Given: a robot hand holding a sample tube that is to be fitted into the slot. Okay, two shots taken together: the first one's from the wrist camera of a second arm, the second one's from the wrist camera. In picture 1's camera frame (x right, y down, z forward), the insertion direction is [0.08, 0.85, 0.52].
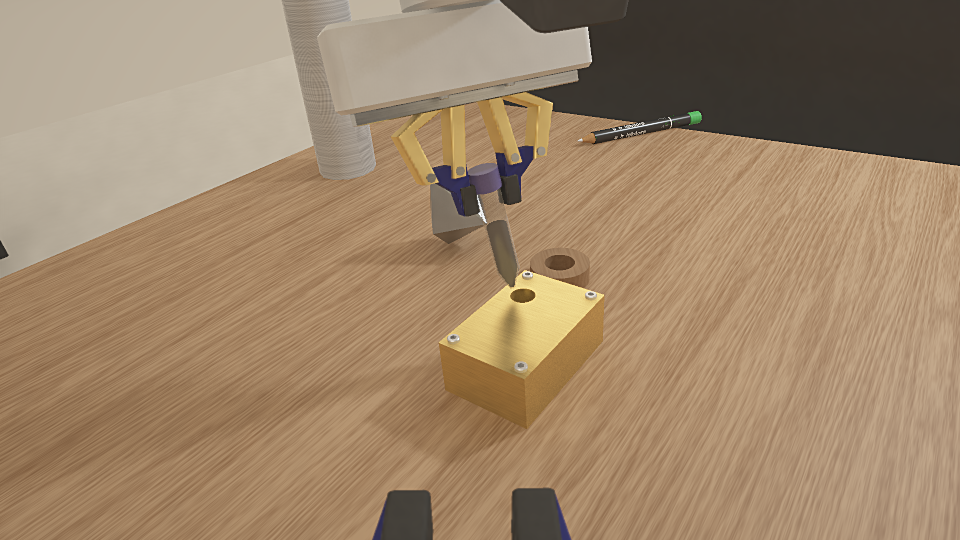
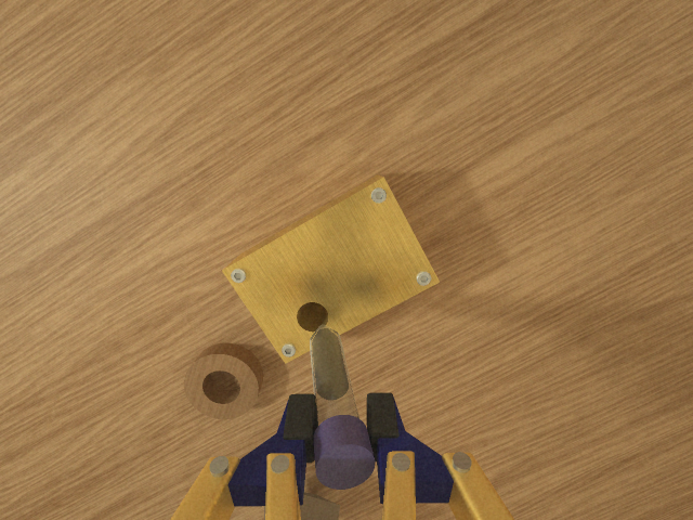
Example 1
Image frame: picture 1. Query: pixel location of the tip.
(512, 287)
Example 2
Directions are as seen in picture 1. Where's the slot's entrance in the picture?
(522, 295)
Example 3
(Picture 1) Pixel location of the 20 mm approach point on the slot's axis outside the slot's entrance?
(521, 265)
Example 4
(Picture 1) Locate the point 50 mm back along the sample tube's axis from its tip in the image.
(491, 206)
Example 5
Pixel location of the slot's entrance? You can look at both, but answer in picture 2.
(312, 317)
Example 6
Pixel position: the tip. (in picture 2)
(323, 327)
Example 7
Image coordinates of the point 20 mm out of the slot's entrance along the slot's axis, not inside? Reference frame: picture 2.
(308, 337)
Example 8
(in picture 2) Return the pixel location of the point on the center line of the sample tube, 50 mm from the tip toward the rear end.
(336, 409)
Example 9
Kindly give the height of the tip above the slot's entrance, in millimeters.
5.9 mm
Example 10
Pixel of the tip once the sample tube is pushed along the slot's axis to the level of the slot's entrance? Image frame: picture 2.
(323, 322)
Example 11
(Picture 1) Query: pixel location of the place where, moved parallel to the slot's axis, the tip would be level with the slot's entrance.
(512, 296)
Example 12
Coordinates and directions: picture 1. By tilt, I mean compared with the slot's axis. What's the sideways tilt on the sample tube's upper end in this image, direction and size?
Left, 9.5°
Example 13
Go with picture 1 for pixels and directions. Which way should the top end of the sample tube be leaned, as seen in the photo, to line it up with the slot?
Right
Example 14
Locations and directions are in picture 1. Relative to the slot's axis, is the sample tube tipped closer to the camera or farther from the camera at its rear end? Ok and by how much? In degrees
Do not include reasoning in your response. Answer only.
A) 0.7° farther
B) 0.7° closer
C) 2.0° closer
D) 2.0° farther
D
